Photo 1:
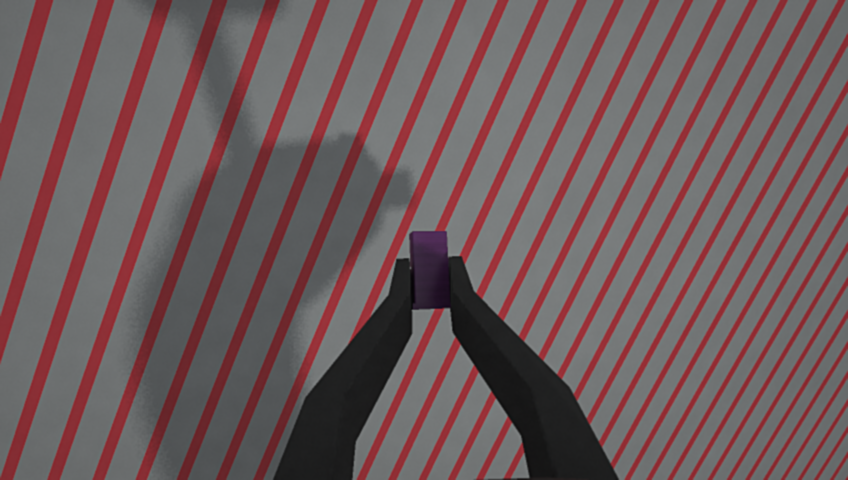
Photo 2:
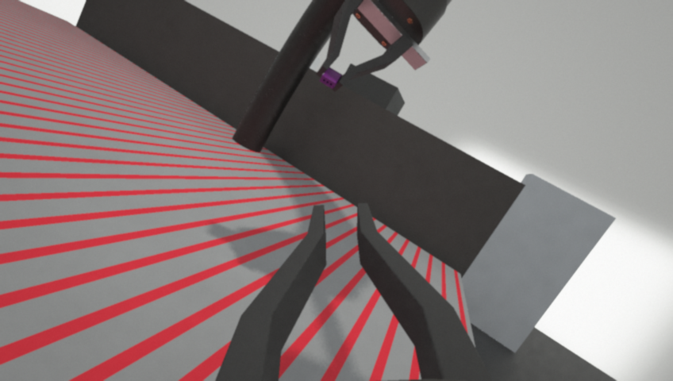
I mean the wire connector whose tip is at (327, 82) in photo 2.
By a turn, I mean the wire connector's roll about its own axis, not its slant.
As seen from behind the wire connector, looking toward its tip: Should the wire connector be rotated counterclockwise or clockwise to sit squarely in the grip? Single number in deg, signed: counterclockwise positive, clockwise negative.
15
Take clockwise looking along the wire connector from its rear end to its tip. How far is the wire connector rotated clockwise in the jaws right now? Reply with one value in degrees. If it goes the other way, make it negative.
15
